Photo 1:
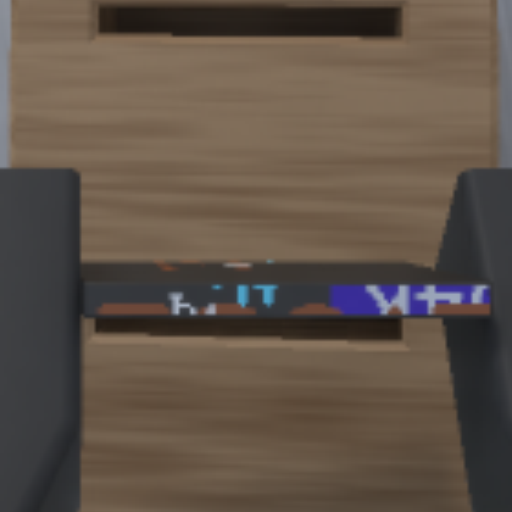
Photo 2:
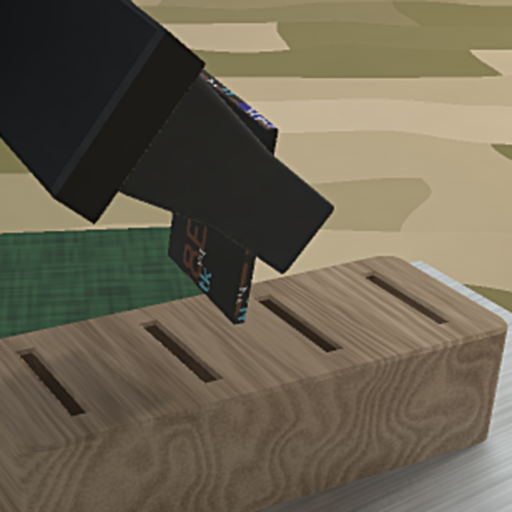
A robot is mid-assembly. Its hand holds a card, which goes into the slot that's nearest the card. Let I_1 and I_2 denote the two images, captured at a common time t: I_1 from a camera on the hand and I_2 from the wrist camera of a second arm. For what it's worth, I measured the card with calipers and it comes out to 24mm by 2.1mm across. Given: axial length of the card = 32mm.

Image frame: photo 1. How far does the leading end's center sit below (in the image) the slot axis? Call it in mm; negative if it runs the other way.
-4.9

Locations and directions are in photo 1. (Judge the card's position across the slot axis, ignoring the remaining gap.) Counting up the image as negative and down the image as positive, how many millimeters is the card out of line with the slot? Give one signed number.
-4.9 mm

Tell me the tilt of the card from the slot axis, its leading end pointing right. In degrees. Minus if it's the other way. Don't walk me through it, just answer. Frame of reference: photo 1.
-8

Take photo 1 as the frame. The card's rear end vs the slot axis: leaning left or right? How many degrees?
Right, 8 degrees

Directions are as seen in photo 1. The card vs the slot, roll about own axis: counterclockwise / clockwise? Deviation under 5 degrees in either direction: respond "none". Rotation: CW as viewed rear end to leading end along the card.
none

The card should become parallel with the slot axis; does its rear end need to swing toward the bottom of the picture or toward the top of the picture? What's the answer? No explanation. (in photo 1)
Down

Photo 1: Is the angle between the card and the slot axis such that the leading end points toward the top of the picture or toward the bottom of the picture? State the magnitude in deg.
Down, 4 degrees
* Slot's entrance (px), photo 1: (247, 323)
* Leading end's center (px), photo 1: (239, 275)
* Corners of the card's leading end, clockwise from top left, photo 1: (77, 260), (400, 260), (400, 289), (77, 289)
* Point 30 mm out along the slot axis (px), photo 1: (225, 388)
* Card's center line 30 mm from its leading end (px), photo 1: (284, 297)
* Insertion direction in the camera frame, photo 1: [0.12, 0.09, 0.99]
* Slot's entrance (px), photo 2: (179, 350)
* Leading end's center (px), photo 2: (204, 288)
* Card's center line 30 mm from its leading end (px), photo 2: (230, 109)
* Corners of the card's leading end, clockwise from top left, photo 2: (167, 256), (177, 254), (244, 323), (233, 325)
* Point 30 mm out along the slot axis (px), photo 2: (177, 175)
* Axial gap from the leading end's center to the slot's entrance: 10.2 mm
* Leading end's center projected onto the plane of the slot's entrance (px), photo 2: (204, 343)
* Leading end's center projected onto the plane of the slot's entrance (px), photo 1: (245, 260)

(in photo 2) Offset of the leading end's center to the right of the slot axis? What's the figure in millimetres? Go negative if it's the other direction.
4.3

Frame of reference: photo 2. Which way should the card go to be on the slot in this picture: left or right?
left

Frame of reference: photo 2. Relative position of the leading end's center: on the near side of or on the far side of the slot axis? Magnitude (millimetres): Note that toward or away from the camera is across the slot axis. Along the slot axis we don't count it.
Far side, 2.4 mm

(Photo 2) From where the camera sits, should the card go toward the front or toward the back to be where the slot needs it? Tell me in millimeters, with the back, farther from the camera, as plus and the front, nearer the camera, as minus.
-2.4 mm
